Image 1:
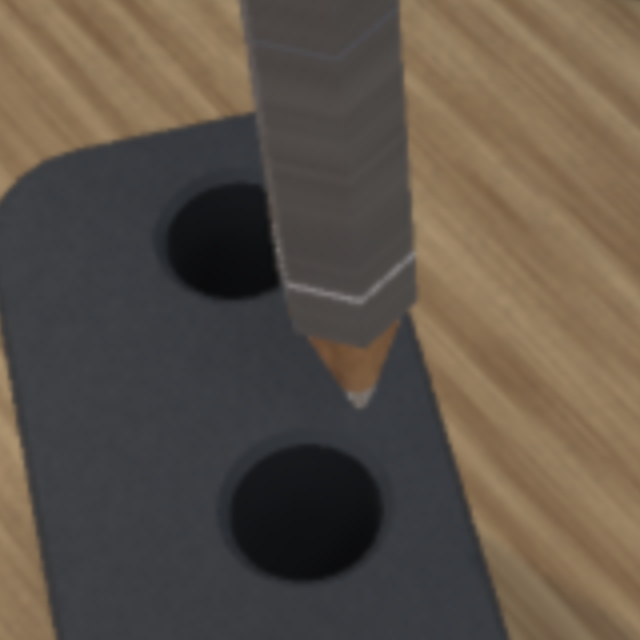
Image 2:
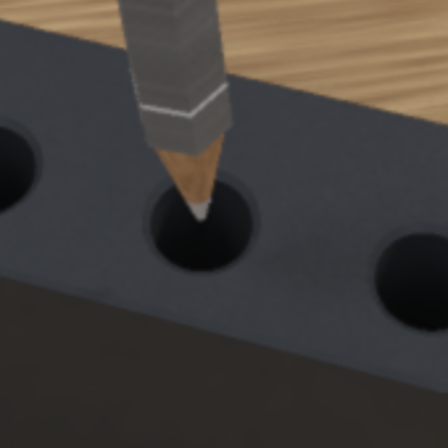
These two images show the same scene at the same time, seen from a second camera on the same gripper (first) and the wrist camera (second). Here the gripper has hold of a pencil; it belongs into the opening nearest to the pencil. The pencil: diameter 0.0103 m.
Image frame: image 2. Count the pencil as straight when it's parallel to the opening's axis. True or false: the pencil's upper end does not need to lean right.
false

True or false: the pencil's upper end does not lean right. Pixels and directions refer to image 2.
true

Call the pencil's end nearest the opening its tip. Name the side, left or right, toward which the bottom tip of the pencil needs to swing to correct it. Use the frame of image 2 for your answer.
left

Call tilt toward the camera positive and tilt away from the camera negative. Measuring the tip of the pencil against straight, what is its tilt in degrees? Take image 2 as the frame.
+4°

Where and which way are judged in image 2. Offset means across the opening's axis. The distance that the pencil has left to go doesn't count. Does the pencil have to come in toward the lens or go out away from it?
out
